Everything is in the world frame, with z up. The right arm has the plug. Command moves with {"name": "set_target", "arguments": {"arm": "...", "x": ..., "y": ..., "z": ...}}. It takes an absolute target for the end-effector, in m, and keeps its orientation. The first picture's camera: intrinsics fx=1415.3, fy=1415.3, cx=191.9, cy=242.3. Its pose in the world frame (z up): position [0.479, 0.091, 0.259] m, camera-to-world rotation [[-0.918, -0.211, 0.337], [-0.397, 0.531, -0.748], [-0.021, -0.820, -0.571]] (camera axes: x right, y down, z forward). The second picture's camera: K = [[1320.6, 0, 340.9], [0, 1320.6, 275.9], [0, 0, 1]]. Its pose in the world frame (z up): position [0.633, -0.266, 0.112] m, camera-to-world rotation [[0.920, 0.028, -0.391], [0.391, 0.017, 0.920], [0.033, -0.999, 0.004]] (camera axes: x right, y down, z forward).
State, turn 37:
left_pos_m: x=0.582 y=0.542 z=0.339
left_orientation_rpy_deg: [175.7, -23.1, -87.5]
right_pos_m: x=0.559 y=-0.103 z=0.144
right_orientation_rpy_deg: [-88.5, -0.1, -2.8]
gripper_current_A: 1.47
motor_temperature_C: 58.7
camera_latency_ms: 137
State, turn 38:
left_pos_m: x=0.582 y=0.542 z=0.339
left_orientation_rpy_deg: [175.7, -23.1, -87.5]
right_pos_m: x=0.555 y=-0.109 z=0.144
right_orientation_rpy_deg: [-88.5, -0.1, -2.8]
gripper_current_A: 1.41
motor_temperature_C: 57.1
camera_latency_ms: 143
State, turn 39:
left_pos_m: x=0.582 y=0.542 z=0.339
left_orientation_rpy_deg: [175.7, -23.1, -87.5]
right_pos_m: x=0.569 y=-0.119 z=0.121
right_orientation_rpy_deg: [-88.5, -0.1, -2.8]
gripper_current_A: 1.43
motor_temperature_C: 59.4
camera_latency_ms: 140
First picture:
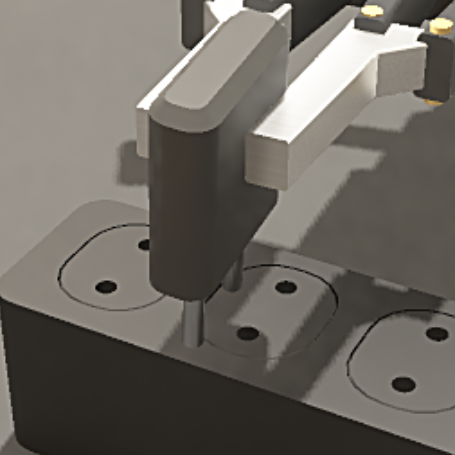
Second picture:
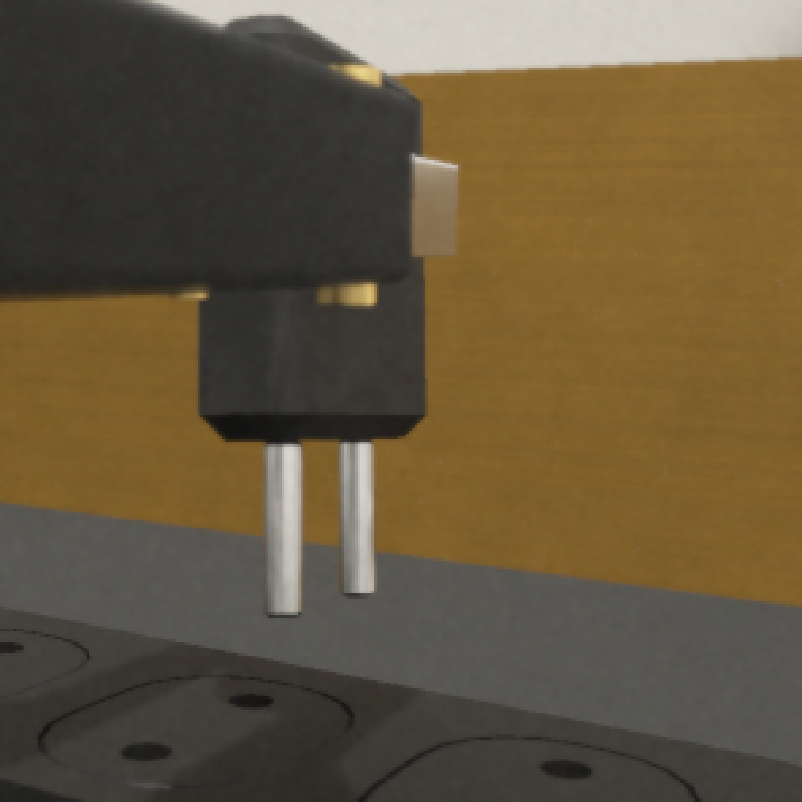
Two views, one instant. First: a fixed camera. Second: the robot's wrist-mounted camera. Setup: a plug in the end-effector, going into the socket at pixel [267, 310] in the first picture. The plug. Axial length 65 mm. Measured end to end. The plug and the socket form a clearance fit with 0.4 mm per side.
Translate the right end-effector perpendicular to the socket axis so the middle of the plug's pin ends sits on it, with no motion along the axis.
{"name": "set_target", "arguments": {"arm": "right", "x": 0.563, "y": -0.136, "z": 0.121}}
